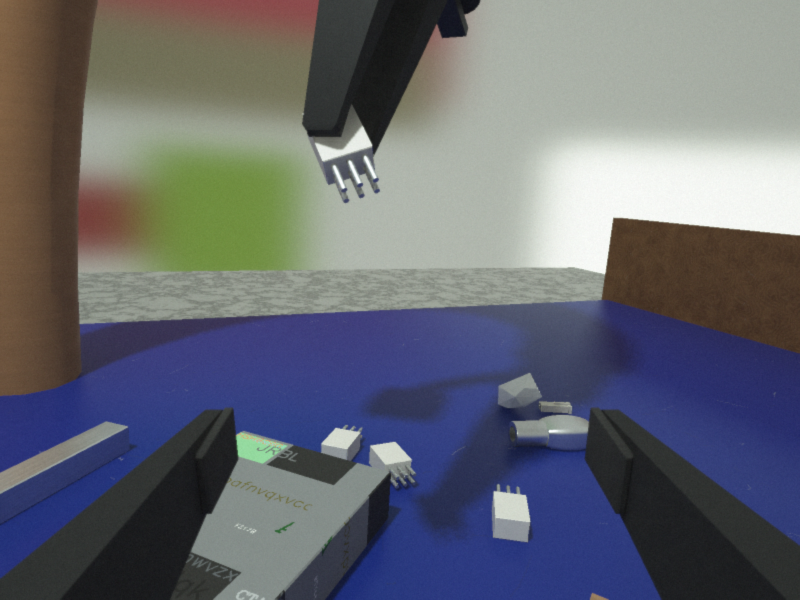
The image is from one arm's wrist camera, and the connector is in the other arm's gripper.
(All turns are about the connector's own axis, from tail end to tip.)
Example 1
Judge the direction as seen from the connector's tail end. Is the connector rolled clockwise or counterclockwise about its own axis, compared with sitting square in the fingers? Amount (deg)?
20° counterclockwise

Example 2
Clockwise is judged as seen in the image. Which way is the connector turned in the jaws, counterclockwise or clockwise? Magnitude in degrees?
20° clockwise
